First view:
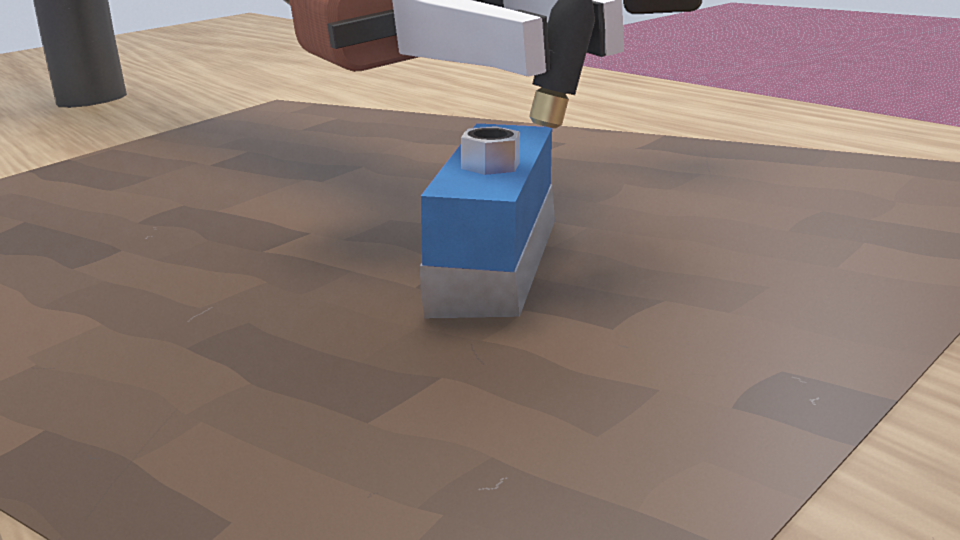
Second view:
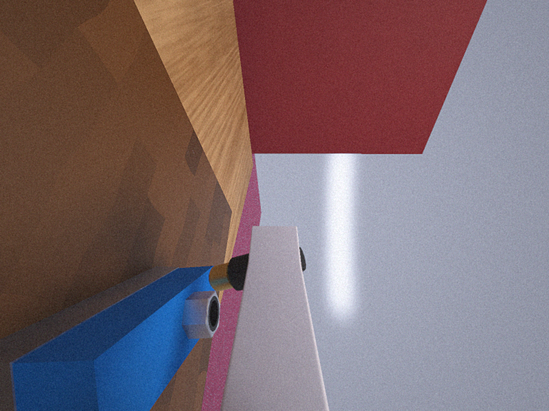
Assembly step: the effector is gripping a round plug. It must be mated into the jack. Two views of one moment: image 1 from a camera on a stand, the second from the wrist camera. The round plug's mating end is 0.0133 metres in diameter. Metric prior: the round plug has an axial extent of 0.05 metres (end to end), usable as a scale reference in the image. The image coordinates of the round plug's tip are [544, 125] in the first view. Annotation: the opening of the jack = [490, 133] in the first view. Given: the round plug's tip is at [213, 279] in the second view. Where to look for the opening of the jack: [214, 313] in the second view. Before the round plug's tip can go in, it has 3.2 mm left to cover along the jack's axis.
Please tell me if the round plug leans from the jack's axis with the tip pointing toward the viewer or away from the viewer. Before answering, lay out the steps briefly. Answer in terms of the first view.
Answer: If it were straight, the round plug would be seen about 76° from end-on
It's seen about 86° from end-on
Its tail end leans 86 - 76 = 10° away from the viewer, so its tip points toward the viewer
Answer: toward
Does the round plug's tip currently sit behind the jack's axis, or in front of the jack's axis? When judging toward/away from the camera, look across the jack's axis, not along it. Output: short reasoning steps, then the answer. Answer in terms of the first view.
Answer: The first view: tip at [544, 125], jack at [490, 133]
The second view: tip at [213, 279], jack at [214, 313]
Let g be the gap along the axis, d the offset away from the first view's camera, and s the offset to the right in the first view
s ≈ 20.6 mm
In the first view it looks 3.3 mm out along the axis: 0.97 g + 0.25 d - 0.01 s = 3.3
In the second view it looks -16.8 mm across the axis (down is positive): 0.53 d - 0.85 s = -16.8
Solving: g = 3.3 mm, d = 1.3 mm
Answer: behind
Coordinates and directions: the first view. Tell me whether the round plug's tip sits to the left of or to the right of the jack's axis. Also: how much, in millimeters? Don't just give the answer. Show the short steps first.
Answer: Tip at [544, 125], jack at [490, 133]
Gap along the axis ≈ 3.2 mm
Pushed straight in, it lands at [544, 133]
Its miss has a component of 53.5 px to the right
Scale that way ≈ 2.59 px/mm
Offset = 53.5 / 2.59 = 20.7 mm
Answer: right, 20.7 mm
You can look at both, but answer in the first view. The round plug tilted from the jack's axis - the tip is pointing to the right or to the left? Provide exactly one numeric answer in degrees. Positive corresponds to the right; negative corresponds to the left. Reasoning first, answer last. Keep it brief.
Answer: Tip at [544, 125]
30 mm back along its center line: [564, 48]
If it were straight, that would be at [546, 47]
The difference has a component of 18.5 px to the right
At about 2.65 px/mm, that's 18.5 / 2.65 = 7.0 mm
Its tail end leans asin(7.0 / 30) = 13° that way, so its tip points to the left
Answer: -13
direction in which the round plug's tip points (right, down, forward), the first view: [-0.24, 0.95, 0.21]
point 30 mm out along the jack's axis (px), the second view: [267, 310]
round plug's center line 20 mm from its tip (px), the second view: [246, 271]
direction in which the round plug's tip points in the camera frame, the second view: [-0.92, 0.28, 0.28]
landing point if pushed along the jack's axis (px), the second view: [207, 279]
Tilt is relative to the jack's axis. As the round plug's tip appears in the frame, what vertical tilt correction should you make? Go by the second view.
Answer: Tip tilted up
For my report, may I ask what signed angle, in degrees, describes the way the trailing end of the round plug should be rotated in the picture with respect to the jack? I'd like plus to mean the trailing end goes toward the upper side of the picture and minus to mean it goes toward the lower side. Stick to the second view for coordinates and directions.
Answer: -7°
